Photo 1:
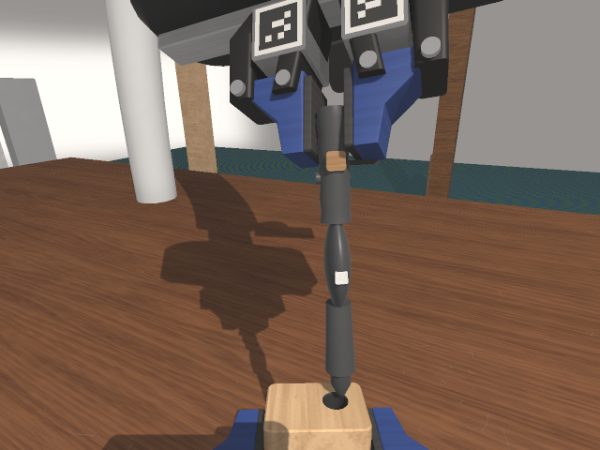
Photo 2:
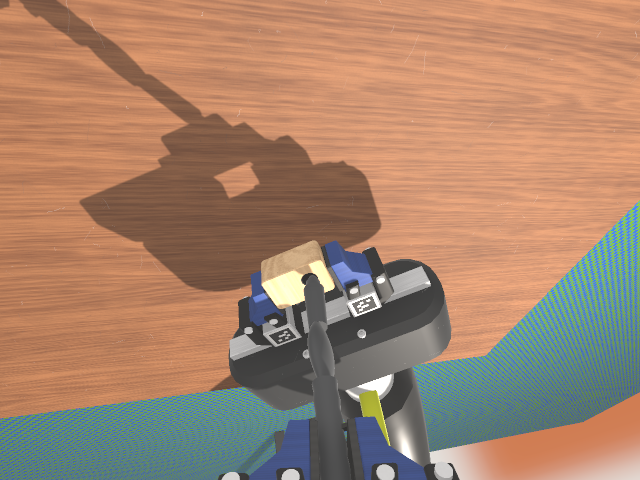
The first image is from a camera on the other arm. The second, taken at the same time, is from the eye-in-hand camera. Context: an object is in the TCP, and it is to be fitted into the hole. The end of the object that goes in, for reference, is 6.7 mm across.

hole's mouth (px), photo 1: (335, 400)
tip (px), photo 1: (341, 392)
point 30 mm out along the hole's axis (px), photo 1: (336, 313)
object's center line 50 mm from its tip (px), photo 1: (336, 243)
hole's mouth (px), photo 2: (309, 279)
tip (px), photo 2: (312, 277)
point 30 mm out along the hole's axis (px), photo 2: (317, 326)
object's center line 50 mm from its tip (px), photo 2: (322, 366)
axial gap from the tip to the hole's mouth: 1 mm
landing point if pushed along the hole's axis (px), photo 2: (312, 275)
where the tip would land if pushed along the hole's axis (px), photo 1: (341, 396)

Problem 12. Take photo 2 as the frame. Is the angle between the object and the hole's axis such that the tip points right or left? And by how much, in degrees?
right, 3°

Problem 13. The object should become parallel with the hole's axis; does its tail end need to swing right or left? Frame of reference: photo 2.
right

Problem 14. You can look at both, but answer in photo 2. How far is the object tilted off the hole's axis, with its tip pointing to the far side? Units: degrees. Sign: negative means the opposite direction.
0

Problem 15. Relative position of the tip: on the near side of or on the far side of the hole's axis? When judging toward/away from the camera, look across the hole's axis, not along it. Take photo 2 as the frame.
near side

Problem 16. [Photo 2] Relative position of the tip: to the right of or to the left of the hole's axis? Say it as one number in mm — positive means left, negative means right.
-2

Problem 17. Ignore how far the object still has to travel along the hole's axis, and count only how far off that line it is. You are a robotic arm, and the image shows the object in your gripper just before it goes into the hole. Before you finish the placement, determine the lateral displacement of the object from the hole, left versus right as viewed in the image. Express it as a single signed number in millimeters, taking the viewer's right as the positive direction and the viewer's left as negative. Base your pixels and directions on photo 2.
+2 mm
